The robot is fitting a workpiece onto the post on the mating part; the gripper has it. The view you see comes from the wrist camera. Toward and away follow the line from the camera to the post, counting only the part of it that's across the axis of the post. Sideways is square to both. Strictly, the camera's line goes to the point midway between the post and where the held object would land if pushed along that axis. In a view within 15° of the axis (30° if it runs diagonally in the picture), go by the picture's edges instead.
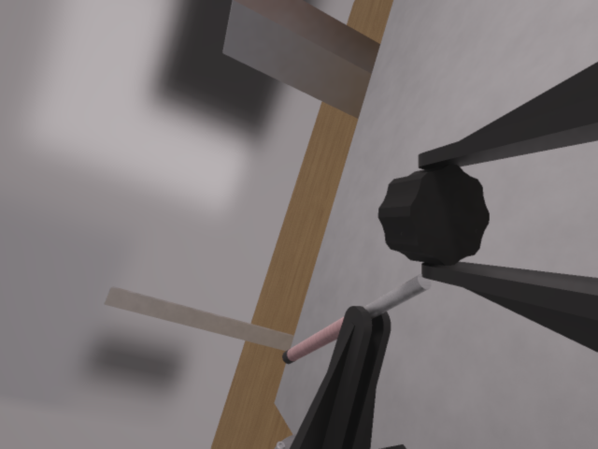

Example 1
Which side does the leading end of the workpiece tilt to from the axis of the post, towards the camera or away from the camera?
away
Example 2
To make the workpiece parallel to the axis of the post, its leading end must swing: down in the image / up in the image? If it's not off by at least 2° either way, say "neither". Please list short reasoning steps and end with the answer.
Leading end at (415, 216)
10 mm back along its center line: (434, 215)
If it were straight, that would be at (433, 201)
The difference has a component of 11.8 px down in the image
At about 2.81 px/mm, that's 11.8 / 2.81 = 4.2 mm
Its tail end leans asin(4.2 / 10) = 25° that way, so its leading end points up in the image
Final answer: down
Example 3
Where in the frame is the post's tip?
(424, 281)
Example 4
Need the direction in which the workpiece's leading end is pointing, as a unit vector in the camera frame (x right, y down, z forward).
[-0.35, 0.00, 0.94]
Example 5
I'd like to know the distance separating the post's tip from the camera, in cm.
14.8 cm
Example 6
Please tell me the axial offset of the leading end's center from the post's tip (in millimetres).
14.0
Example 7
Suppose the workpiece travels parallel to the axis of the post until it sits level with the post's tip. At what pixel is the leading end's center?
(393, 233)
